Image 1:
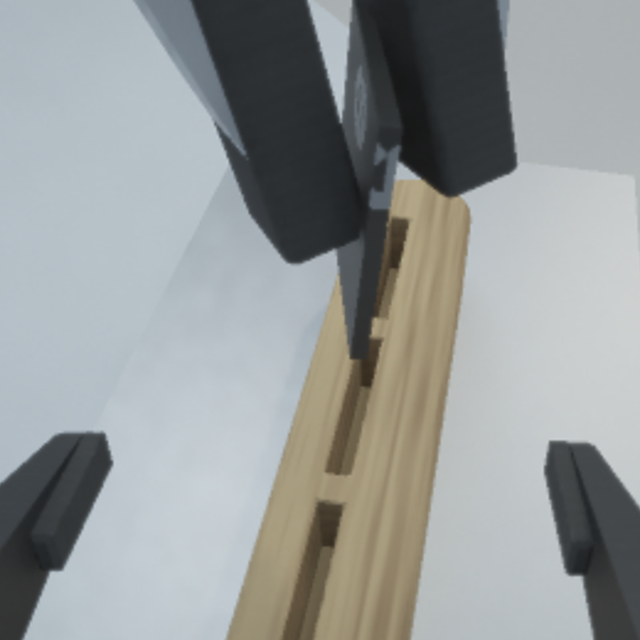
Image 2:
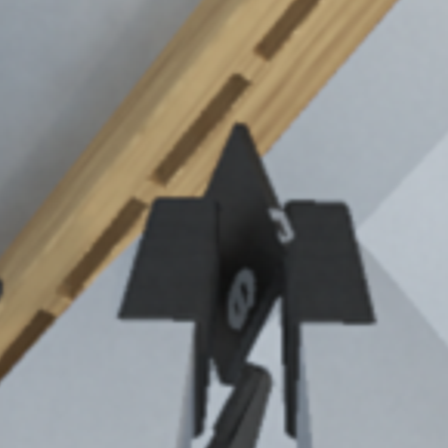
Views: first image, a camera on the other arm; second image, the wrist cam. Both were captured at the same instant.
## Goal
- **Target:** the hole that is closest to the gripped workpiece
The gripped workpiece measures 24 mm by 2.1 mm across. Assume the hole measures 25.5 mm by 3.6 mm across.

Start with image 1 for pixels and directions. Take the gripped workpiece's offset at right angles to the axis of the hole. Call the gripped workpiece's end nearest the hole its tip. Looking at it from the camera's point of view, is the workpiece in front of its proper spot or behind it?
behind
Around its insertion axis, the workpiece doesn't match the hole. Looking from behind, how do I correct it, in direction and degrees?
Clockwise by 17°
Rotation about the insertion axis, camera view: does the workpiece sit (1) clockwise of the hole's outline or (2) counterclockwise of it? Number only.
2
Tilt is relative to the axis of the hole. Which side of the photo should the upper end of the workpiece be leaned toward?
The left.
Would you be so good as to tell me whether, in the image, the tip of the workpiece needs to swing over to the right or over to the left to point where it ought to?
It needs to swing 6° over to the right.
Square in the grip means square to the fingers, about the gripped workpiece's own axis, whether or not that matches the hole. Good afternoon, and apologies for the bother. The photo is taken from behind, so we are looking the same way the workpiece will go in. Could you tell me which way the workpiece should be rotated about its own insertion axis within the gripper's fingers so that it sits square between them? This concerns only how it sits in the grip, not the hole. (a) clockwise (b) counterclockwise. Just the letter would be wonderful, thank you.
b
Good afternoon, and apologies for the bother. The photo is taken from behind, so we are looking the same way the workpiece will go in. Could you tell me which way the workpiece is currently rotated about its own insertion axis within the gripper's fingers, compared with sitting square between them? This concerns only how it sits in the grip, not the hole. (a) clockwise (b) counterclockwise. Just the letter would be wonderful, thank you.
a
